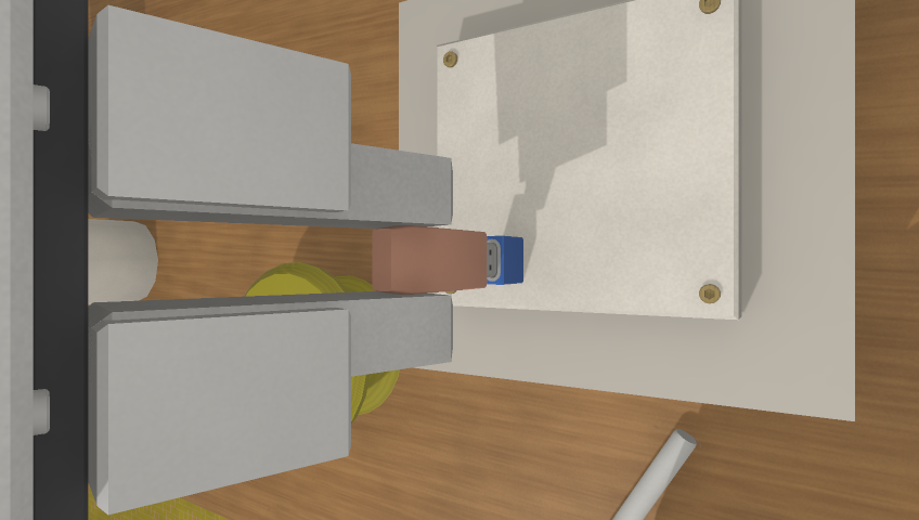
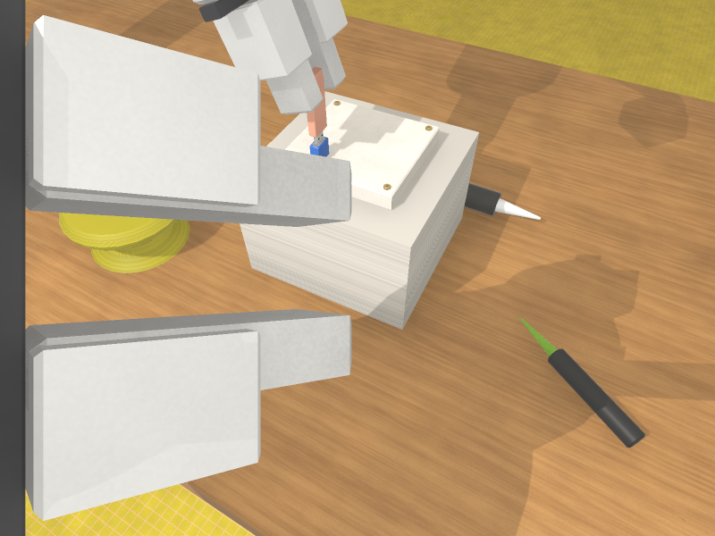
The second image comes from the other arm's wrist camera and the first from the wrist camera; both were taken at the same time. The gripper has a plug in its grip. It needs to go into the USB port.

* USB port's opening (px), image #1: [492, 260]
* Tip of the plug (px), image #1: [492, 260]
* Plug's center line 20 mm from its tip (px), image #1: [448, 260]
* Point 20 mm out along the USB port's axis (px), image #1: [448, 260]
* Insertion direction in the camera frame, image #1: [0.51, 0.00, 0.86]
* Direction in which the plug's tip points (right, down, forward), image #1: [0.51, 0.00, 0.86]
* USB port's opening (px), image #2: [318, 141]
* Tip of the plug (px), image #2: [319, 141]
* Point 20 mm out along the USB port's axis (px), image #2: [316, 111]
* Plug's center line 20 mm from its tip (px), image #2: [316, 110]
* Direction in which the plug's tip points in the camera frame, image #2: [0.01, 0.65, 0.76]
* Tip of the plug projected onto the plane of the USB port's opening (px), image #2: [319, 141]
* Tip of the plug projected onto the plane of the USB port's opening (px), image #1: [492, 260]
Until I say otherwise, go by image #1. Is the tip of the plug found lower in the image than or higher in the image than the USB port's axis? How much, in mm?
0 mm
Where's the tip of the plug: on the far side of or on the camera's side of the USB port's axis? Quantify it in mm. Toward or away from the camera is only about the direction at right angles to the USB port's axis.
0 mm
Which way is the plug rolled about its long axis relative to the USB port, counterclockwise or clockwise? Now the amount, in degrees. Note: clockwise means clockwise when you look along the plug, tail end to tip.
0.0°
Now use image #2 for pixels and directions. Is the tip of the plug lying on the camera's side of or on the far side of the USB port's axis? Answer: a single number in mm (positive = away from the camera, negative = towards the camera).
0
